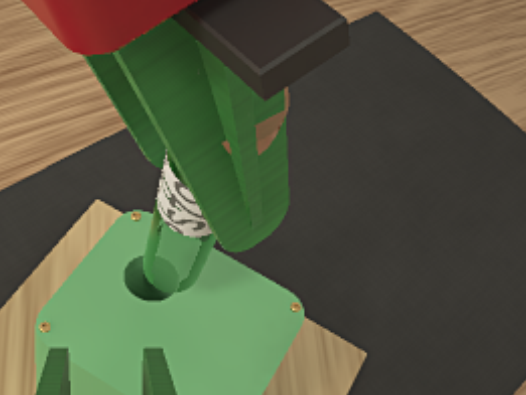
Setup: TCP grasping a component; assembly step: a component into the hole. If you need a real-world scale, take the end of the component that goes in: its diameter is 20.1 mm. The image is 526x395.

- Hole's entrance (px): [151, 277]
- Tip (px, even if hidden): [171, 265]
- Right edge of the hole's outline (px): [178, 284]
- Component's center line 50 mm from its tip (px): [189, 212]
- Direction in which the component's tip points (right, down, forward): [-0.02, 0.28, 0.96]
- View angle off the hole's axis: 34°
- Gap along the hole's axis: 23.0 mm
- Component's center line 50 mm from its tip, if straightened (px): [197, 169]
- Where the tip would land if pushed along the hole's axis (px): [162, 300]

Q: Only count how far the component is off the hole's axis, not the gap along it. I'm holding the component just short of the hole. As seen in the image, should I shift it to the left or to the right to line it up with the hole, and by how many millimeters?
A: To the left, 6.1 mm

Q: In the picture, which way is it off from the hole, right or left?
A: right

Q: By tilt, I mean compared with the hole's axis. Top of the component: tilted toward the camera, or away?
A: Toward

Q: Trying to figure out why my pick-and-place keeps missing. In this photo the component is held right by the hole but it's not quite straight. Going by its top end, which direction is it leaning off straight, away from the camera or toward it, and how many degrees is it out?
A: Toward the camera, 17°

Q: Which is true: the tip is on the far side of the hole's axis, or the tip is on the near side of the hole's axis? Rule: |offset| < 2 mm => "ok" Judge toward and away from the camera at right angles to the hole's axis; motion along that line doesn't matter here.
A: Near side
